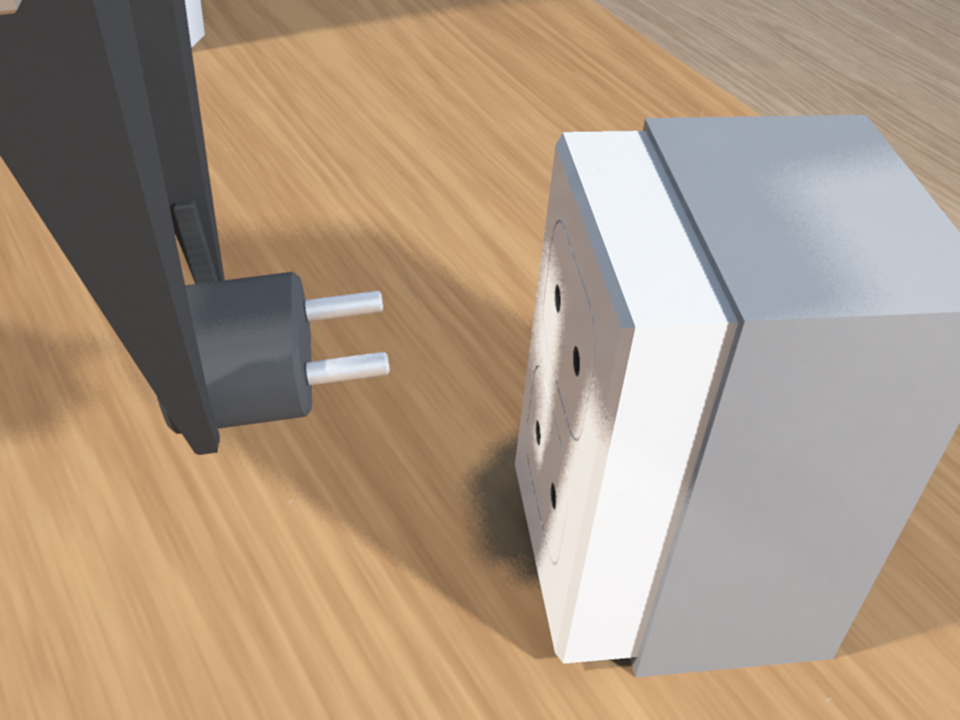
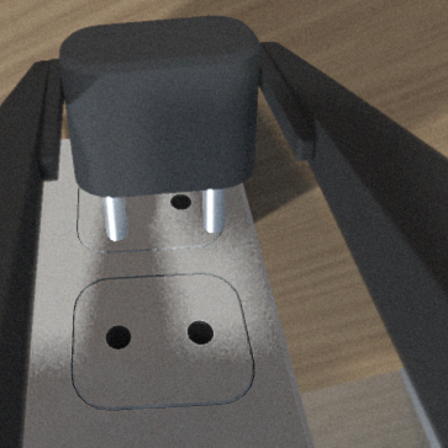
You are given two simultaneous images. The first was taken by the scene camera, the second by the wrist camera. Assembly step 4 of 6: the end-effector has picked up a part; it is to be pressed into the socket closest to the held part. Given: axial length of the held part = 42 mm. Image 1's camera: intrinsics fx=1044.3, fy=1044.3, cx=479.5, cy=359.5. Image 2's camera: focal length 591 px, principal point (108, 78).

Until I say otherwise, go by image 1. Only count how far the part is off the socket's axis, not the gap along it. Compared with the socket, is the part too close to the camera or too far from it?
Too far
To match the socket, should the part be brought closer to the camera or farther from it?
Closer
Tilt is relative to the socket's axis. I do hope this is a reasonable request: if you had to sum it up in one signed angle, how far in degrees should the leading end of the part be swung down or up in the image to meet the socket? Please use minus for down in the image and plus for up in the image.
-5°
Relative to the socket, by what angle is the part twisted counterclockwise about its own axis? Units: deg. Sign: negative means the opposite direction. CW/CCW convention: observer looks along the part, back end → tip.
1
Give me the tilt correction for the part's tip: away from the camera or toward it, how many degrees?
Away from the camera, 5°
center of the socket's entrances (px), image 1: (566, 328)
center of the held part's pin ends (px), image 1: (385, 330)
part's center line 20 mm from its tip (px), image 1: (283, 344)
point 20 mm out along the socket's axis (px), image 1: (467, 333)
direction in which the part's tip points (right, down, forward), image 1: [0.99, -0.13, 0.06]
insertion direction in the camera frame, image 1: [0.99, -0.05, 0.14]
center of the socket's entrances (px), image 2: (159, 334)
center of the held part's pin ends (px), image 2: (165, 230)
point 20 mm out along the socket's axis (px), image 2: (156, 282)
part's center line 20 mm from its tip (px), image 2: (162, 148)
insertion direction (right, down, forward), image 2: [0.08, 0.81, 0.58]
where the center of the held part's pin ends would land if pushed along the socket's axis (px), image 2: (169, 331)
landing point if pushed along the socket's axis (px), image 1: (563, 323)
